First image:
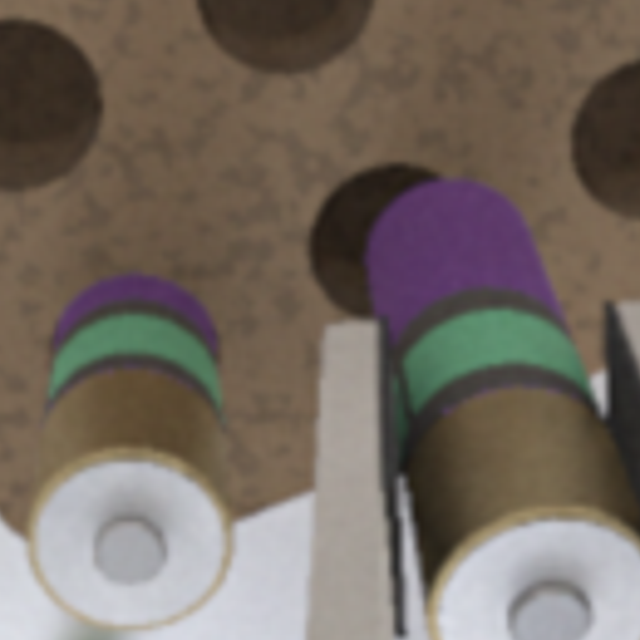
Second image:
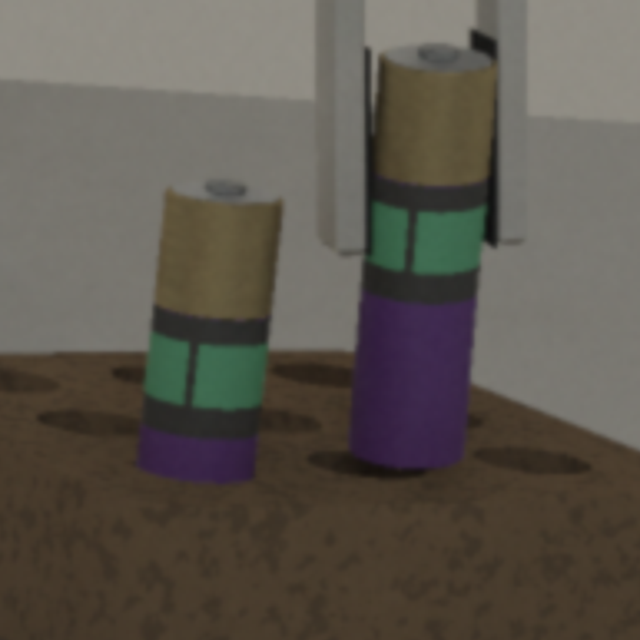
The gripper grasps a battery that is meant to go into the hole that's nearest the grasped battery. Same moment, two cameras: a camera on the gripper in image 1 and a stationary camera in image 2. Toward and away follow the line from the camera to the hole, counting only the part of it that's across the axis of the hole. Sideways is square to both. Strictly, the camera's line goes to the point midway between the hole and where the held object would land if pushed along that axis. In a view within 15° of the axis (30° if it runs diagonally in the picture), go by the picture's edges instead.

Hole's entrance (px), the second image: (366, 464)
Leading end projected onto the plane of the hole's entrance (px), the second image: (403, 468)
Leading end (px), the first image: (449, 254)
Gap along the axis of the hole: 1.9 mm
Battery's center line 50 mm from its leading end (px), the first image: (548, 611)
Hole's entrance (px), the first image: (393, 245)

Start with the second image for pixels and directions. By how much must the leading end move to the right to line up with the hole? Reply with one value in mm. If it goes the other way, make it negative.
-4.6

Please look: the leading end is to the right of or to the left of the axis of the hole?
Right
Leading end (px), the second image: (405, 453)
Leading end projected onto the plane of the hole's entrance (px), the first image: (446, 247)
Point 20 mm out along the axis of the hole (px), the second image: (384, 305)
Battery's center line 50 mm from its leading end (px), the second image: (438, 57)

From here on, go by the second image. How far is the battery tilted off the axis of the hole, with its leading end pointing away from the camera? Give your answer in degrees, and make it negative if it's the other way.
6
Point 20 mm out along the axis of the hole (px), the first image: (431, 330)

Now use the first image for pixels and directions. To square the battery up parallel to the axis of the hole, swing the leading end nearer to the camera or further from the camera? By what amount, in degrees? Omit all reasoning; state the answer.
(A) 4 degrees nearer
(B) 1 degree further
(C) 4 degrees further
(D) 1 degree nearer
C

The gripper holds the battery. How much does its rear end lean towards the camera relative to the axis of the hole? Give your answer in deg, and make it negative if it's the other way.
-4
